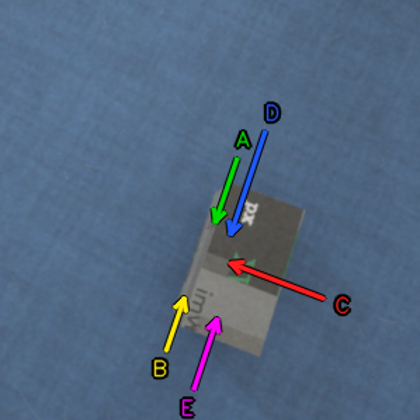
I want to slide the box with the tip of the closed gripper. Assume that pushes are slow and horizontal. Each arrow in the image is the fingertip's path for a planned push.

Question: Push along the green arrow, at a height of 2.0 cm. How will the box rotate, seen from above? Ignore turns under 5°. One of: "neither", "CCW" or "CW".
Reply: CCW
